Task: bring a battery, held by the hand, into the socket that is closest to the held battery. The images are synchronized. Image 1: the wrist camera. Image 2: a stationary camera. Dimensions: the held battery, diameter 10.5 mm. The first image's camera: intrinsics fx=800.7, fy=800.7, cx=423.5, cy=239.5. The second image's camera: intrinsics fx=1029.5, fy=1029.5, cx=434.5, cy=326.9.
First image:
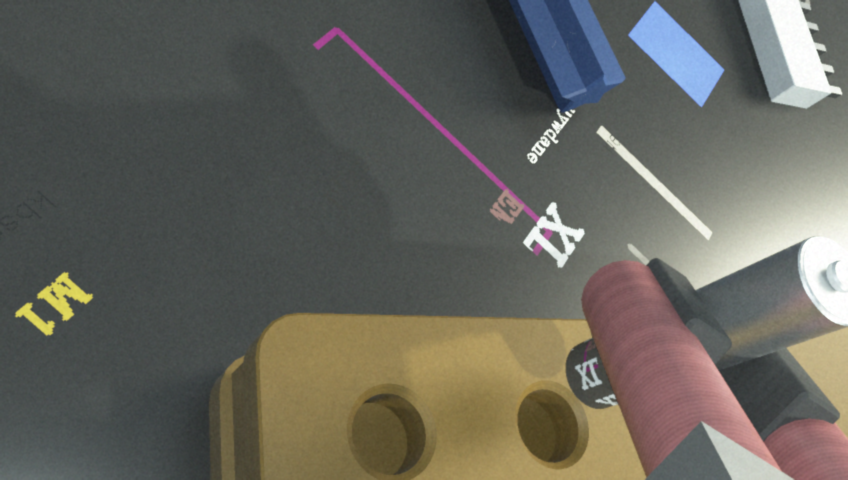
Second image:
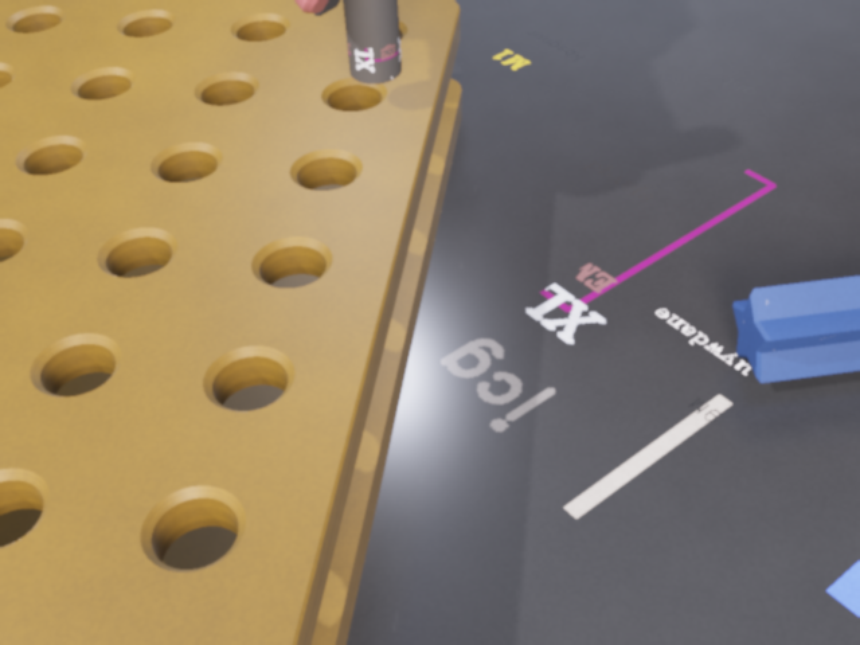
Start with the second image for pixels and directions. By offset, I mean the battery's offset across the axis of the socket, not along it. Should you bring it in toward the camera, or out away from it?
Out away from it
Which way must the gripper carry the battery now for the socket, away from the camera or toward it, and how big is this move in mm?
Away from the camera, 4.8 mm.
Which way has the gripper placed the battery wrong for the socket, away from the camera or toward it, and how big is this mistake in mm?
Toward the camera, 4.8 mm.
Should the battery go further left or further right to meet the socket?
left
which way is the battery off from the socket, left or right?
right
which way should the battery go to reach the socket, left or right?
left
